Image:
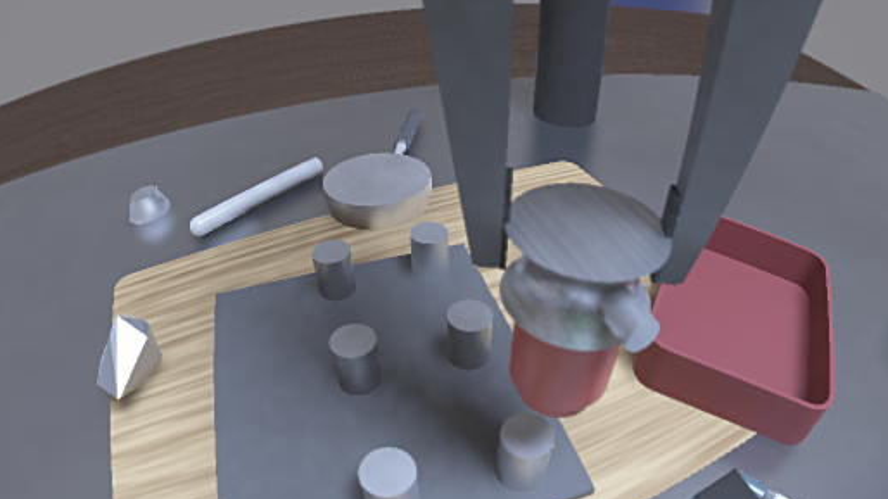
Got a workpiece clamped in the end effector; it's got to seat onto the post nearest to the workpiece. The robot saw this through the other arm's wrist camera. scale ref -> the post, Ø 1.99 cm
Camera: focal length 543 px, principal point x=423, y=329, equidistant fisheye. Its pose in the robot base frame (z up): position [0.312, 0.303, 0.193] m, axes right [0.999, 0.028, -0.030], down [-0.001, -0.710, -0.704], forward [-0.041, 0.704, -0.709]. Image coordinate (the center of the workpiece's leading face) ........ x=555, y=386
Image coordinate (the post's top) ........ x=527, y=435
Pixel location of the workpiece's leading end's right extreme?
x=593, y=394
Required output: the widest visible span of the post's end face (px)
55 px
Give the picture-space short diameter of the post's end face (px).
45 px
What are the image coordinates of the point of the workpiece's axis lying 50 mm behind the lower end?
x=581, y=264
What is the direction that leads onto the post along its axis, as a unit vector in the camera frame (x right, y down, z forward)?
[0.03, 0.70, 0.71]
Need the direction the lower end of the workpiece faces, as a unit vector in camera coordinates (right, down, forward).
[0.04, 0.70, 0.71]
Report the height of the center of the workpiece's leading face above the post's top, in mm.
27.0 mm
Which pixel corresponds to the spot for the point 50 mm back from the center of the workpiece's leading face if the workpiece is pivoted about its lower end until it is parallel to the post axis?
x=583, y=263
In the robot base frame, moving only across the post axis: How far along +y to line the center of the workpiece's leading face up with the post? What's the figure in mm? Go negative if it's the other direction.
-0.6
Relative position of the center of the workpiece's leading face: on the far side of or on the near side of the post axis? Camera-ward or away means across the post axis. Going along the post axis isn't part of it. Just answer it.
Far side
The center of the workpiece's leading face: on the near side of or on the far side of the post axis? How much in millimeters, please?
Far side, 2.3 mm
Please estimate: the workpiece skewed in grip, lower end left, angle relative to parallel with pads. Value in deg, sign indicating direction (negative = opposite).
0
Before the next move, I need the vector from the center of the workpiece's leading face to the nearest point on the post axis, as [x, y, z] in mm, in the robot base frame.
[-6.0, -0.6, 0.0]
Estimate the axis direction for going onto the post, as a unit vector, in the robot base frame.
[0.00, 0.00, -1.00]
